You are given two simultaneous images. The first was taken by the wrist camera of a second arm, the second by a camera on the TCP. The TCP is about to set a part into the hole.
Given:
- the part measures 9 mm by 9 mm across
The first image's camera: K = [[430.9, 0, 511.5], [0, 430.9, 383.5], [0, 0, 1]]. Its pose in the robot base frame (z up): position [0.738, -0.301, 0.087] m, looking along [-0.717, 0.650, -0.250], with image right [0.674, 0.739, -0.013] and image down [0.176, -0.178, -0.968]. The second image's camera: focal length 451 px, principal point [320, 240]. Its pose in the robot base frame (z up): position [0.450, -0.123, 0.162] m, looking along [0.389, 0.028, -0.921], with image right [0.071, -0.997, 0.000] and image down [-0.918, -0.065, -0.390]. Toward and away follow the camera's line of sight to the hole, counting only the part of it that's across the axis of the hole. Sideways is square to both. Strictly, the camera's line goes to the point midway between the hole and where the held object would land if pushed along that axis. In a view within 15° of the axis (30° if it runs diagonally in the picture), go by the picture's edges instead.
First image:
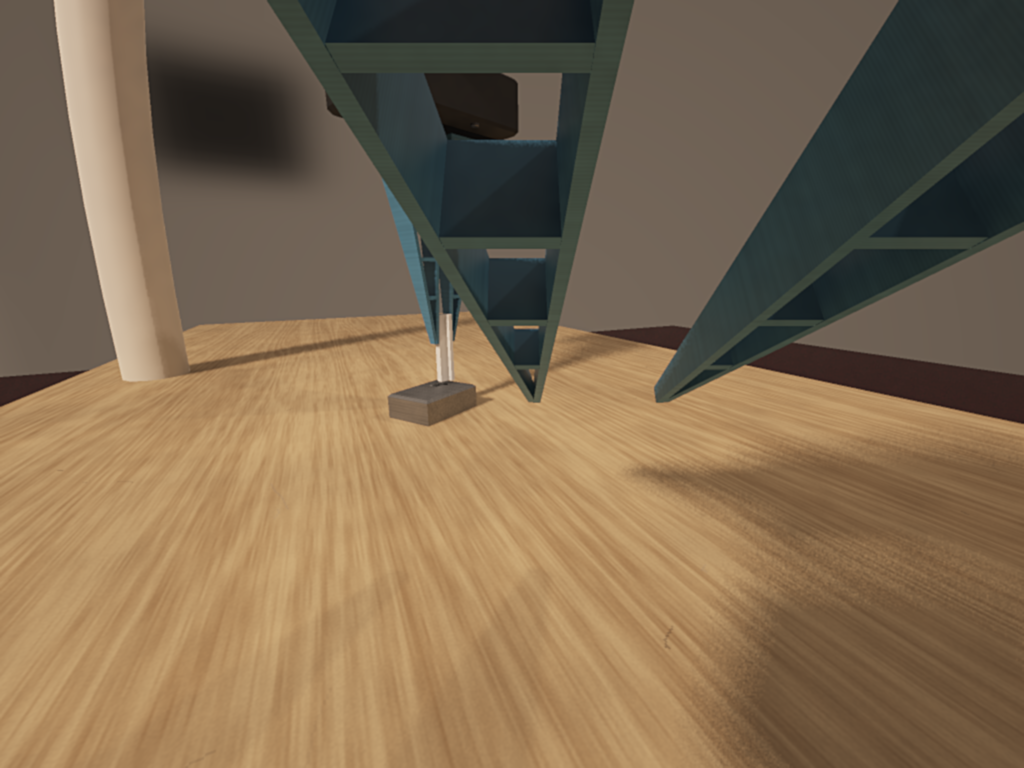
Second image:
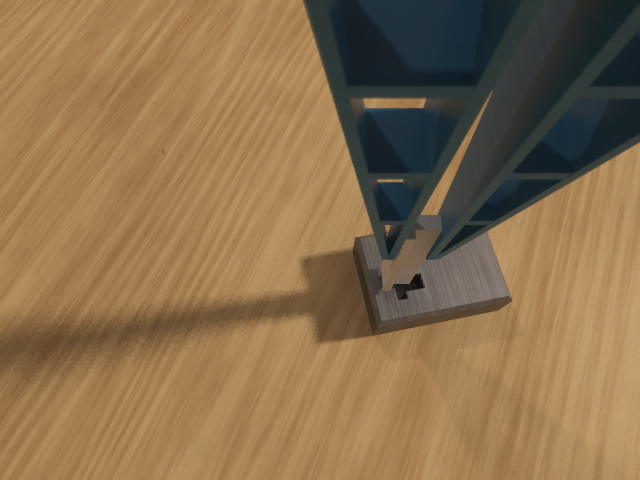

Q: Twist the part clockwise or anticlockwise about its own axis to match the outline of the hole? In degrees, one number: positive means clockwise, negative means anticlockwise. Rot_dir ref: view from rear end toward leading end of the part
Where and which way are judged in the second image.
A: -11
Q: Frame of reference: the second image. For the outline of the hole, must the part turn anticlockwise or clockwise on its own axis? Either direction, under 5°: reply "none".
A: Anticlockwise
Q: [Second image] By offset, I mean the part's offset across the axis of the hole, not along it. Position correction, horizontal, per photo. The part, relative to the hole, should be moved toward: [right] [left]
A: Right
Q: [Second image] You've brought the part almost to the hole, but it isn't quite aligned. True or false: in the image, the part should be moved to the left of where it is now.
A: False
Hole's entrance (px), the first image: [438, 384]
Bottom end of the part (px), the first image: [445, 380]
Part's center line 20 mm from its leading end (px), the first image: [443, 350]
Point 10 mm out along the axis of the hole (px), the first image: [437, 370]
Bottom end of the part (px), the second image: [395, 278]
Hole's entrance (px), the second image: [408, 283]
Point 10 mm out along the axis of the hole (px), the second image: [414, 273]
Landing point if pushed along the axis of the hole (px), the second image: [394, 280]
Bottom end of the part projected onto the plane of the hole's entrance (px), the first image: [445, 383]
